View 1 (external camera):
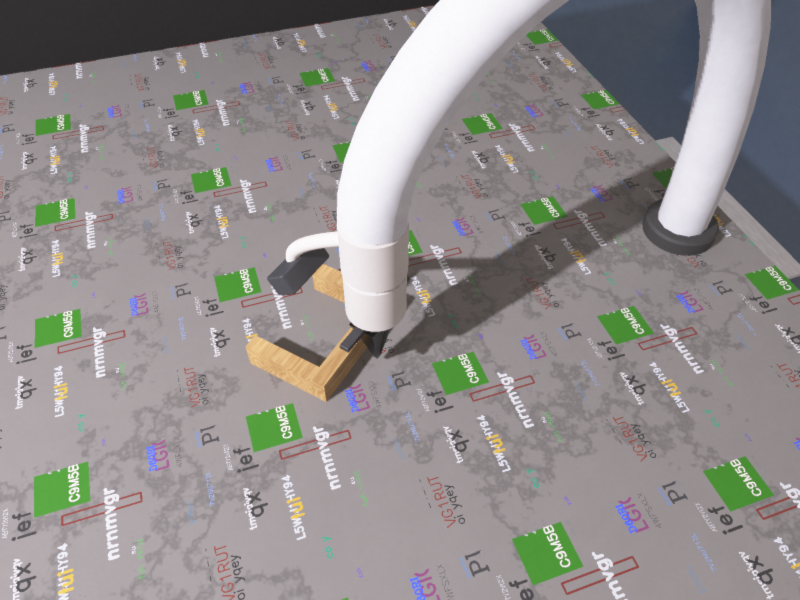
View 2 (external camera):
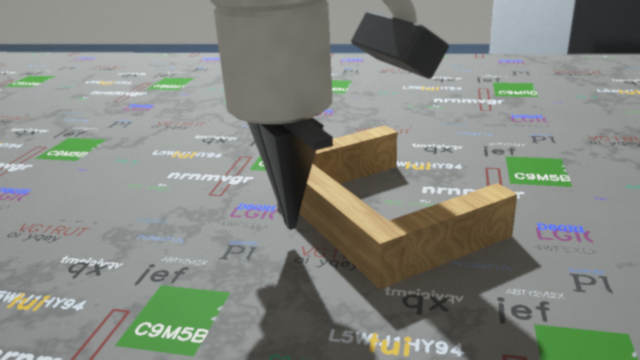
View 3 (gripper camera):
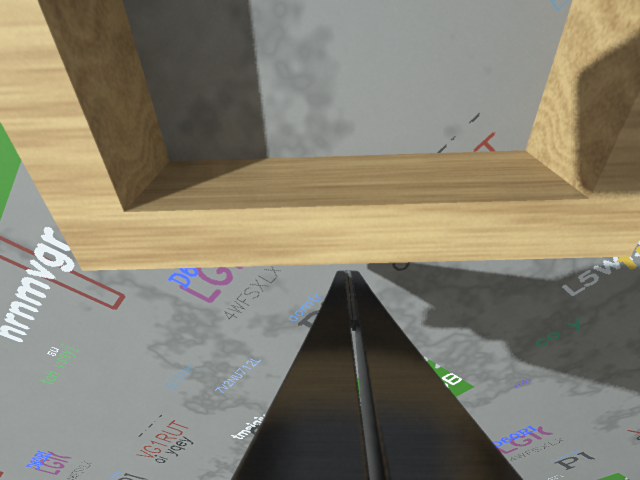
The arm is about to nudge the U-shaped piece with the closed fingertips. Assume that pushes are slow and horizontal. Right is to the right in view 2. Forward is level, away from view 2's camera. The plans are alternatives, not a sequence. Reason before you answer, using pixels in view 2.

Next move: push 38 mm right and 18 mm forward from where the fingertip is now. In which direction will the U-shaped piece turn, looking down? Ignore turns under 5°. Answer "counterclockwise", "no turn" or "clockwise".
Center of mass: [365, 197]
Path: [290, 227] to [348, 210]
Looking along the push, its line passes 2 mm right of the center of mass.
That leaves almost no lever to turn it.
Answer: no turn

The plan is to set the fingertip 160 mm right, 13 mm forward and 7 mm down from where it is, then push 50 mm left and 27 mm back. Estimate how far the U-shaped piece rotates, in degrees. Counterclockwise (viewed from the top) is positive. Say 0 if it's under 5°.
Center of mass: [365, 197]
Path: [538, 215] to [471, 241]
Looking along the push, its line passes 65 mm left of the center of mass.
Pushing on the left turns it clockwise.
Answer: -14

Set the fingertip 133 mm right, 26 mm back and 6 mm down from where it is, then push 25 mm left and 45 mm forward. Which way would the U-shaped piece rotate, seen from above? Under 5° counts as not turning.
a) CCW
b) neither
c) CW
Center of mass: [365, 197]
Path: [515, 249] to [456, 212]
Looking along the push, its line passes 49 mm right of the center of mass.
Pushing on the right turns it counterclockwise.
Answer: a

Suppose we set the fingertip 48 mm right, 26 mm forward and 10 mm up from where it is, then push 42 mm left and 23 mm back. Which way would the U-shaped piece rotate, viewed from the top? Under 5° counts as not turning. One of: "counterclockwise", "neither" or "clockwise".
Center of mass: [365, 197]
Path: [363, 191] to [299, 211]
The line of the push goes through the center of mass.
That leaves almost no lever to turn it.
Answer: neither

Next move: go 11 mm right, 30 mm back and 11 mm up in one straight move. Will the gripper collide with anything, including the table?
Path of the gripper's tip: [290, 227] to [306, 237]
Height above the table: 11 mm to 22 mm
Nothing is in the way.
Answer: No.
